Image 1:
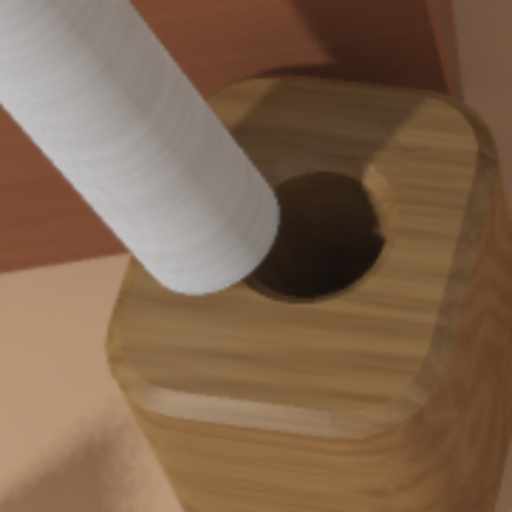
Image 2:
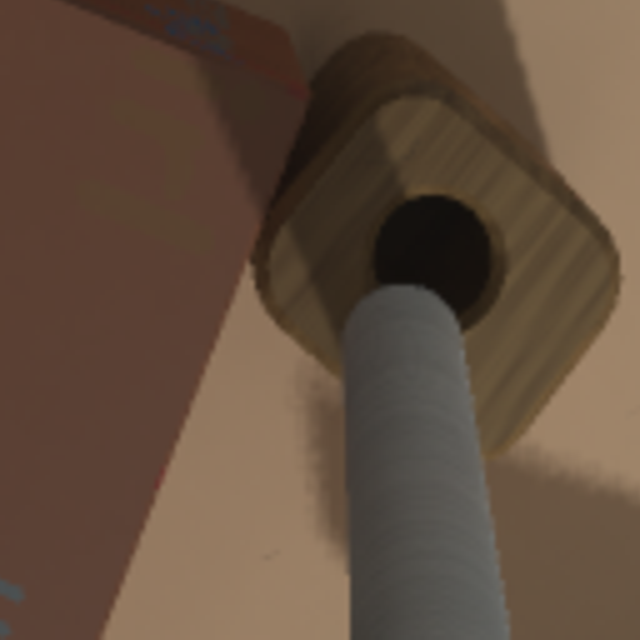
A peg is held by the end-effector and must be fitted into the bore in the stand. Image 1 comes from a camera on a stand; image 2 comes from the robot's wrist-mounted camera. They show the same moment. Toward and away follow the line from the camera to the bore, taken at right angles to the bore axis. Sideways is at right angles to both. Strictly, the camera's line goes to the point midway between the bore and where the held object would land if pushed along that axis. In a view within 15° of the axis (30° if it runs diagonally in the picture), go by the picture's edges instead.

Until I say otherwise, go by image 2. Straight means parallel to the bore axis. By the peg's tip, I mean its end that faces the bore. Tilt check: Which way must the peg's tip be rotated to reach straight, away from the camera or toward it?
The tip must be rotated 6.8° away from the camera.
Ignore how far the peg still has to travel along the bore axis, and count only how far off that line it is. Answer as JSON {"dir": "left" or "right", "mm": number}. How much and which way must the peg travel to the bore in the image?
{"dir": "right", "mm": 6}
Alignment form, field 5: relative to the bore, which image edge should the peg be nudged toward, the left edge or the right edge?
Right edge
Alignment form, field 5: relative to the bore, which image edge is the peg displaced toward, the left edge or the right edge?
Left edge
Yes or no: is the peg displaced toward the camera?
No
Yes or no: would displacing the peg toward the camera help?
Yes
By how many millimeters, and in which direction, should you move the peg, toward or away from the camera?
5 mm toward the camera
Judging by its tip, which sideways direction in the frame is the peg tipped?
Right
